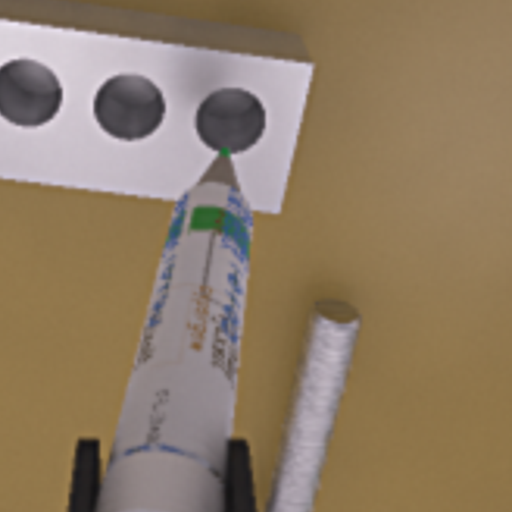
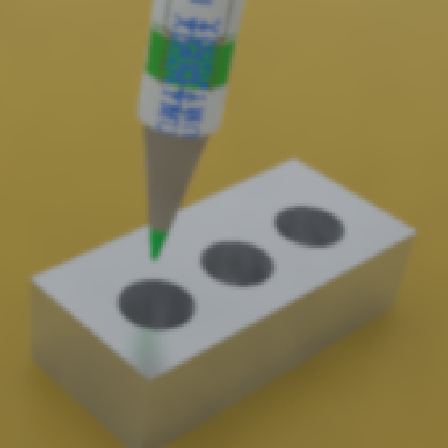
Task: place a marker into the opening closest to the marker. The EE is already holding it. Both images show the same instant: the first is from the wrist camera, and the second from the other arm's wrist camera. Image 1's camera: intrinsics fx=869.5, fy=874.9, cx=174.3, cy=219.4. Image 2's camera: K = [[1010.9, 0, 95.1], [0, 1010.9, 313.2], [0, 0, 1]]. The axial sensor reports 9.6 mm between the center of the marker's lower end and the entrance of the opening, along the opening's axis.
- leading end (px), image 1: (225, 150)
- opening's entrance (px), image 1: (230, 121)
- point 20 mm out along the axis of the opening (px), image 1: (236, 156)
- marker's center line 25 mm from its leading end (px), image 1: (215, 202)
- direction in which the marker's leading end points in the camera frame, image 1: [0.13, -0.50, 0.86]
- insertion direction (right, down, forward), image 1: [-0.01, -0.48, 0.88]
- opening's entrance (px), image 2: (156, 304)
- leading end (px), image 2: (154, 258)
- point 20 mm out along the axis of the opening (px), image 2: (164, 227)
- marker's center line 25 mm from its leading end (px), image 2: (173, 149)
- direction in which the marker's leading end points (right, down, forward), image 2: [-0.12, 0.82, 0.55]
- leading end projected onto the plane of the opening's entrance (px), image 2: (150, 293)
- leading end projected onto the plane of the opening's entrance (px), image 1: (223, 133)

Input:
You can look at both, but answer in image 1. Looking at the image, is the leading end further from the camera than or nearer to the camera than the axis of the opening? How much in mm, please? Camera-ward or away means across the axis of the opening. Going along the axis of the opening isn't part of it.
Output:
further, 2.8 mm

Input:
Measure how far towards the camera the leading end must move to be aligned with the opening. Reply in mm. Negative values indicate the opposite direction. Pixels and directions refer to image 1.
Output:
2.8

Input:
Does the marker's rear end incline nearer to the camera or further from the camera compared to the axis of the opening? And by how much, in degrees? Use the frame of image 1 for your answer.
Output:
0°
